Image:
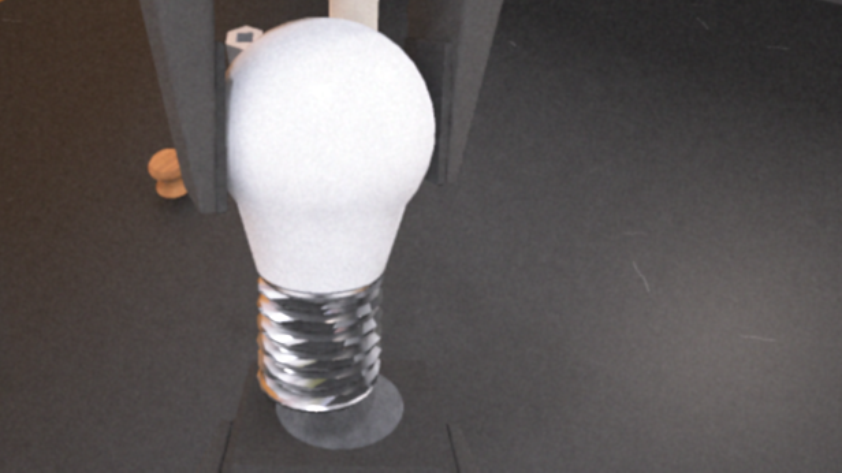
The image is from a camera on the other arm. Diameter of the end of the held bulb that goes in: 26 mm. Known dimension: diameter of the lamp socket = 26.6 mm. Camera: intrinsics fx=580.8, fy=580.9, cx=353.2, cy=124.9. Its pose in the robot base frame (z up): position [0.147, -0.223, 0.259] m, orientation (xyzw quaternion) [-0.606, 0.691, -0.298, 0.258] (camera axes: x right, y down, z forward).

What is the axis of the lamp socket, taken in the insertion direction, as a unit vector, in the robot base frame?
[-0.52, 0.09, -0.85]
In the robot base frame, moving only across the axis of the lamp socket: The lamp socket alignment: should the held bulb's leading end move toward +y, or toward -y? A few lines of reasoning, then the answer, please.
Move to the right ≈ 4.5 mm, along [-0.12, -0.99, -0.03]
Move away from the viewer ≈ -2.3 mm, along [0.84, -0.09, -0.53]
y: 4.5 × -0.99 + -2.3 × -0.09 = -4.2 mm
Answer: -y
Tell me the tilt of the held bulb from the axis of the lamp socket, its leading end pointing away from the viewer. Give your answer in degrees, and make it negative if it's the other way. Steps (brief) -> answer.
Leading end at [319, 376]
50 mm back along its center line: [323, 147]
If it were straight, that would be at [323, 147]
The difference has a component of 0.0 px toward the viewer
At about 1.21 px/mm, that's 0.0 / 1.21 = 0.0 mm
Its rear end leans asin(0.0 / 50) = 0° that way
Answer: 0
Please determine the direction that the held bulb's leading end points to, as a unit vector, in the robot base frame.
[-0.52, 0.09, -0.85]
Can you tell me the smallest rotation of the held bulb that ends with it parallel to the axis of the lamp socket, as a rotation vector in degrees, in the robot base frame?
[0, 0, 0]
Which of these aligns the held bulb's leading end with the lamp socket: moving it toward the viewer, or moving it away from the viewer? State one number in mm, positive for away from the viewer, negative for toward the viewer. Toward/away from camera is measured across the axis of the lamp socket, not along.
-2.3
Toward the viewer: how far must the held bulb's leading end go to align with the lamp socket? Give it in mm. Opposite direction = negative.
+2.3
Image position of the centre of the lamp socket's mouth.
[339, 402]
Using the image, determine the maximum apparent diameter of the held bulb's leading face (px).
111
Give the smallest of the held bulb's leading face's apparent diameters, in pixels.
69
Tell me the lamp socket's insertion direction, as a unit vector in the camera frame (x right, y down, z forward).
[-0.03, 0.98, 0.20]
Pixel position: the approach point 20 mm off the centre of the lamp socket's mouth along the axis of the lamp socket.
[341, 315]
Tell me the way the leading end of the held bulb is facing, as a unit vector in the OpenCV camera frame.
[-0.03, 0.98, 0.20]
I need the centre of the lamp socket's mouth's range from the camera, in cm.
13.5 cm
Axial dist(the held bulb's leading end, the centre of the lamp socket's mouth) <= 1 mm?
No
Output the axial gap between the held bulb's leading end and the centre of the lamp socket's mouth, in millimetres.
4.5
